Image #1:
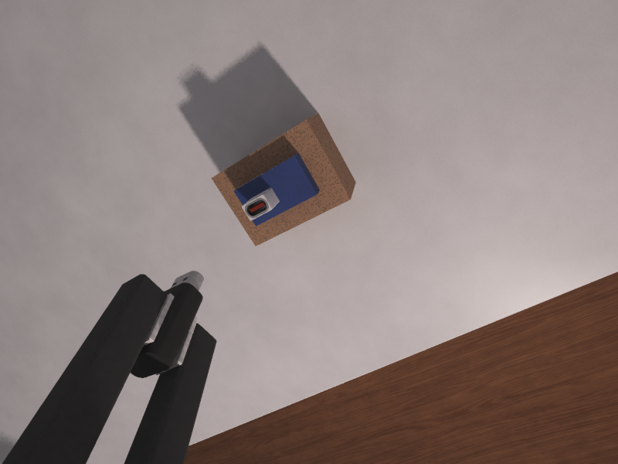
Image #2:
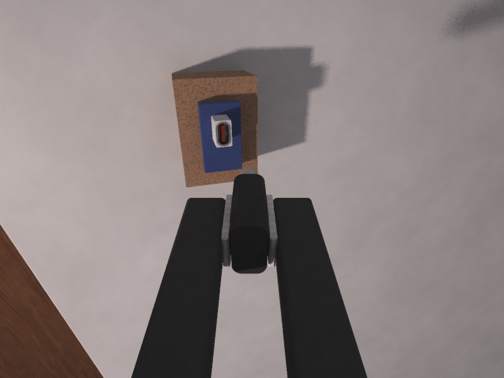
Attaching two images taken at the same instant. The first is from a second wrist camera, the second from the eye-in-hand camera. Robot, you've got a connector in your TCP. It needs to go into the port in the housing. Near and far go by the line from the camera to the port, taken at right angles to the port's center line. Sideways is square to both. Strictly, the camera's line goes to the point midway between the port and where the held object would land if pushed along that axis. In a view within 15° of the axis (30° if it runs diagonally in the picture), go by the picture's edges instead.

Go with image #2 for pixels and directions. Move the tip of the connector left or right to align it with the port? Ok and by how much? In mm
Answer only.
right, 1.0 mm
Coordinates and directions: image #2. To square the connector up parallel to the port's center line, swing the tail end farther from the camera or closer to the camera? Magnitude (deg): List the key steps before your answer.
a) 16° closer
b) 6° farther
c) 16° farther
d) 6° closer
Tip at (249, 183)
30 mm back along its center line: (249, 242)
If it were straight, that would be at (280, 240)
The difference has a component of 11.1 px closer to the camera
At about 3.42 px/mm, that's 11.1 / 3.42 = 3.2 mm
Its tail end leans asin(3.2 / 30) = 6° that way, so its tip points farther from the camera
So: b
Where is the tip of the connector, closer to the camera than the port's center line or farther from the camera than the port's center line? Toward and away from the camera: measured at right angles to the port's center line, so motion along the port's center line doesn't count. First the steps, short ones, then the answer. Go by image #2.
Image #2: tip at (249, 183), port at (223, 134)
Image #1: tip at (189, 279), port at (256, 208)
Let g be the gap along the axis, d the offset away from image #2's camera, and s the offset to the right in image #2
s ≈ -1.0 mm
In image #2 it looks 17.3 mm out along the axis: 0.31 g + 0.95 d + 0.01 s = 17.3
In image #1 it looks 32.9 mm out along the axis: 0.46 g - 0.87 d + 0.18 s = 32.9
Solving: g = 65.8 mm, d = -3.2 mm
So: closer
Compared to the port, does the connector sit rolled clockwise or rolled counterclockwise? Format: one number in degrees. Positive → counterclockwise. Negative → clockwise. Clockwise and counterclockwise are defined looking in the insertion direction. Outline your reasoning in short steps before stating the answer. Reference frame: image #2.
Across its tip, its midline runs from (240, 183) to (258, 183)
Matched to the port, that would run from (240, 184) to (258, 183)
So it's rolled about 1° clockwise
So: -1
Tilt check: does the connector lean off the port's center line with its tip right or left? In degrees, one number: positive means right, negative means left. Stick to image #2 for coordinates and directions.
12
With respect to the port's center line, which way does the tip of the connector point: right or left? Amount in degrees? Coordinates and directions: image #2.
right, 12°
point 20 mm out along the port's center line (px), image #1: (241, 222)
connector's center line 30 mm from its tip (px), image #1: (150, 355)
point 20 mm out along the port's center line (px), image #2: (230, 146)
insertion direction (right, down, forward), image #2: [-0.24, -0.44, 0.86]
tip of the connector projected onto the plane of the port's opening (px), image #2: (218, 129)
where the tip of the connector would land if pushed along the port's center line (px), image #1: (254, 214)
